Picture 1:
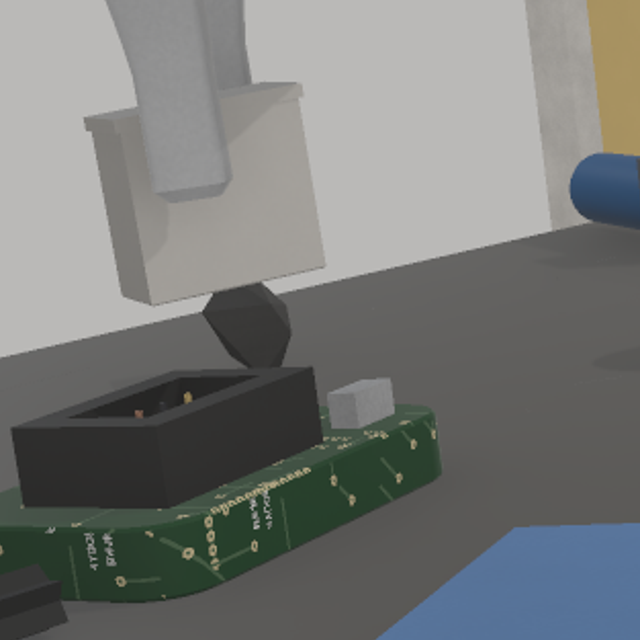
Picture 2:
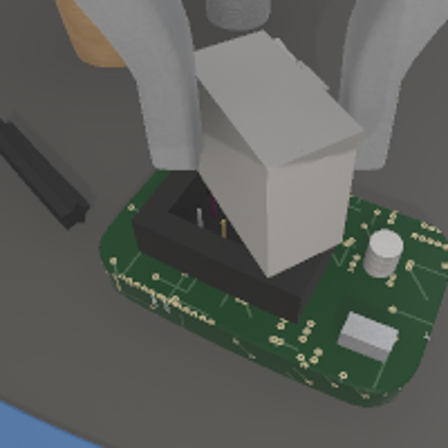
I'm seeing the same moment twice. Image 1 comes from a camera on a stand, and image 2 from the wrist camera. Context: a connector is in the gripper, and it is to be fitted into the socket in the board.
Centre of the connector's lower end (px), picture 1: [223, 282]
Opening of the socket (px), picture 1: [165, 396]
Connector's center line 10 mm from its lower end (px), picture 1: [211, 215]
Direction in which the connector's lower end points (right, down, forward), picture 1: [0.16, 0.96, 0.23]
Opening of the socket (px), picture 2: [242, 211]
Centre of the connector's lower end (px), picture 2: [266, 206]
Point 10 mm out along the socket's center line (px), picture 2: [242, 181]
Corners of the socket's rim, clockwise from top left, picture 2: [204, 165], [317, 210], [286, 264], [167, 212]
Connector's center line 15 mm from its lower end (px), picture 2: [265, 147]
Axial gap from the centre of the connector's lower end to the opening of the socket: 0.0150 m
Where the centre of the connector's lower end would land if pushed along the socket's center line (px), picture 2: [263, 252]
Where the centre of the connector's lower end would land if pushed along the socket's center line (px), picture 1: [238, 383]

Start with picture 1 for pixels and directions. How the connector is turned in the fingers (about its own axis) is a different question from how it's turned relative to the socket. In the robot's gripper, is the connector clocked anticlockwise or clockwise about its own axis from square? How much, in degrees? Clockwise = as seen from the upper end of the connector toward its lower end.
29 degrees anticlockwise

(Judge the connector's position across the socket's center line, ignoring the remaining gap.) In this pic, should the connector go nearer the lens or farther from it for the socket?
Nearer

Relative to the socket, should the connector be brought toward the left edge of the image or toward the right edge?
It should be brought toward the left edge.

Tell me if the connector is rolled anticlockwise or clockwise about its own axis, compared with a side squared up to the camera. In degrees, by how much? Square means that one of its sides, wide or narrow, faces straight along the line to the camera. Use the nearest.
18 degrees anticlockwise

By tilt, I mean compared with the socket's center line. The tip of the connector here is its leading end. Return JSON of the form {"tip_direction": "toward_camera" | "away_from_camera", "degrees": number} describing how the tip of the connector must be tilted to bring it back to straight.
{"tip_direction": "toward_camera", "degrees": 2}

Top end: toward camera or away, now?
toward

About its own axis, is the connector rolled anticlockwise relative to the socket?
No

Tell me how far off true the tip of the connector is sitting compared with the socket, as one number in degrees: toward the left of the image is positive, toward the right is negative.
-2°

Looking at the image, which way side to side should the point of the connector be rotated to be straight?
Left
